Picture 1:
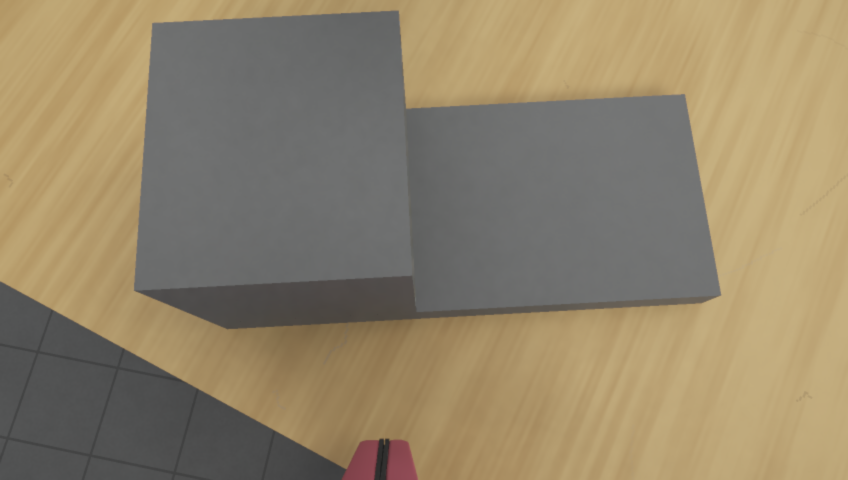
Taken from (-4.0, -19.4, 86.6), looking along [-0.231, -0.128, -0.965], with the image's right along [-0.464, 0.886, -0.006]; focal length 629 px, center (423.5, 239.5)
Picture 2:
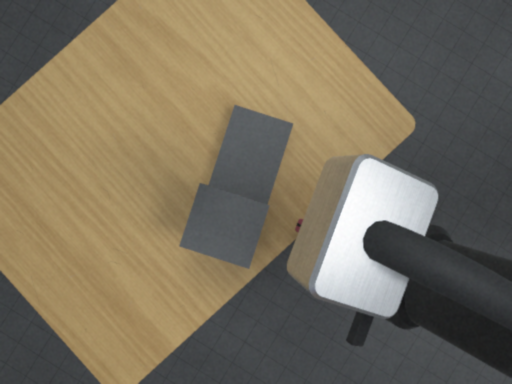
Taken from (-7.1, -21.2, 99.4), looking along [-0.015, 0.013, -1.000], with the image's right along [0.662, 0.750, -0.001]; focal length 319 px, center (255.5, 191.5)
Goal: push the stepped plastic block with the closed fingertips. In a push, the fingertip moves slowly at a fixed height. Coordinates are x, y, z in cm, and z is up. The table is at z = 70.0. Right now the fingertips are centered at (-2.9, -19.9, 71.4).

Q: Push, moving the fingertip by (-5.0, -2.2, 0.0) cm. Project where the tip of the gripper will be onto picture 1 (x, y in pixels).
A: (403, 222)

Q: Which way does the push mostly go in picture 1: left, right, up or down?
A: up

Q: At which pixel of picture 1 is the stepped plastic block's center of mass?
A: (369, 194)

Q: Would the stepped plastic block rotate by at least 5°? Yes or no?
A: Yes
